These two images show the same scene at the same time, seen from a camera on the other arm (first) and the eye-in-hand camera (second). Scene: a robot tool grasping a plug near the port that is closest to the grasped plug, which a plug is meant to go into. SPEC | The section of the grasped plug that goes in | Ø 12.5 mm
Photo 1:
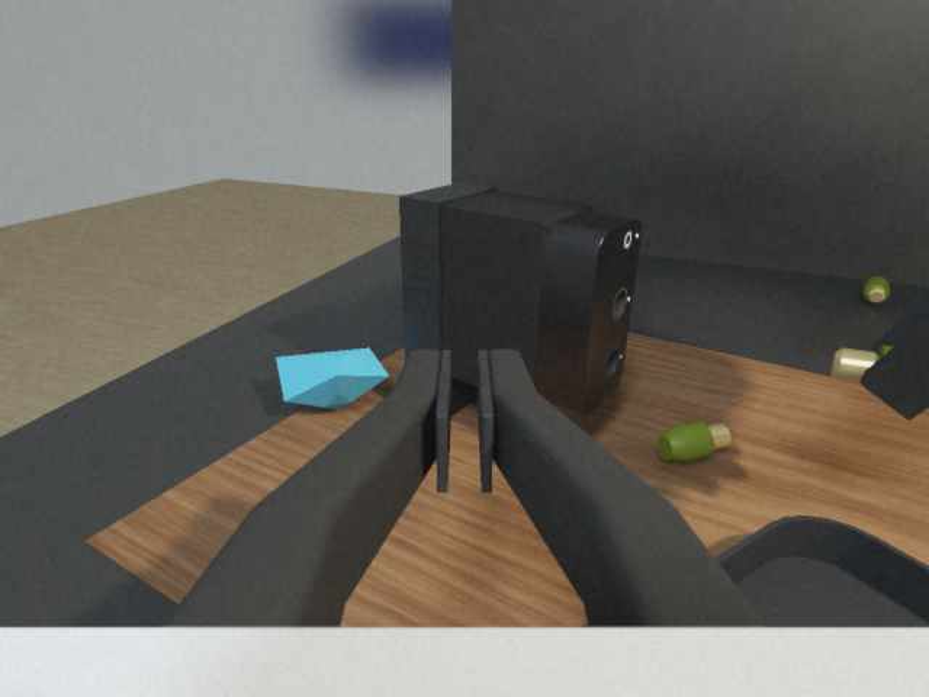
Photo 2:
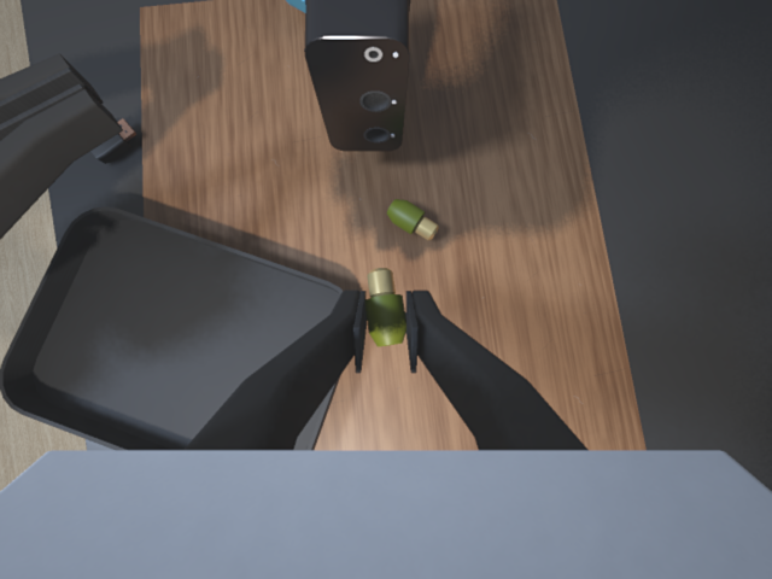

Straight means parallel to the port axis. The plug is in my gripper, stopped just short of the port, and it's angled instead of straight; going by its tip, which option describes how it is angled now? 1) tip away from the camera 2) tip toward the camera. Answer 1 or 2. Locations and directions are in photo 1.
2
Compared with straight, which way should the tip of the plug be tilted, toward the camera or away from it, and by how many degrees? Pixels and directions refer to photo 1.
Away from the camera, 6°
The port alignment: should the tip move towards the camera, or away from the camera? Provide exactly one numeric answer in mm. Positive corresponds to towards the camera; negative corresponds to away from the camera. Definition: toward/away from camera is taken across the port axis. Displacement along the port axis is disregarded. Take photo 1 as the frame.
3.2
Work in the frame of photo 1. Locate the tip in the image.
(833, 363)
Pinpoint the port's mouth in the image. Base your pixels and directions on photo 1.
(619, 304)
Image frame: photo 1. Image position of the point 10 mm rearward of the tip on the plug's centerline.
(864, 367)
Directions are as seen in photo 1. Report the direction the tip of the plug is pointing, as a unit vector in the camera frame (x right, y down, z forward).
[-0.87, -0.16, 0.46]
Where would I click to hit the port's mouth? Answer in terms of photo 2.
(375, 101)
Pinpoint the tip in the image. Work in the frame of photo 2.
(379, 270)
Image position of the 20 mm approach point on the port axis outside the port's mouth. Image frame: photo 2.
(375, 138)
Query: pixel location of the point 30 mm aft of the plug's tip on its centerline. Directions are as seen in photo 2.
(388, 332)
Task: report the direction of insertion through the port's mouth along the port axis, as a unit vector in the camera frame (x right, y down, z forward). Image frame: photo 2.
[0.00, -0.99, 0.13]
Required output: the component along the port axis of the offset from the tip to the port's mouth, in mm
85.5 mm
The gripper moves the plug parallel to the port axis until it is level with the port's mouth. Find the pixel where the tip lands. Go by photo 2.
(379, 106)
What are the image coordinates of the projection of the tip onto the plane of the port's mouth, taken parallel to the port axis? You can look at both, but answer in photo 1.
(620, 310)
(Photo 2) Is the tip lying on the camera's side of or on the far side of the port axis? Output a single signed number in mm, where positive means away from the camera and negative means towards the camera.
3.4
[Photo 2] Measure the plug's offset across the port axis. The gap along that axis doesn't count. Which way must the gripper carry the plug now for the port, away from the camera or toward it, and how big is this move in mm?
Toward the camera, 3.4 mm.
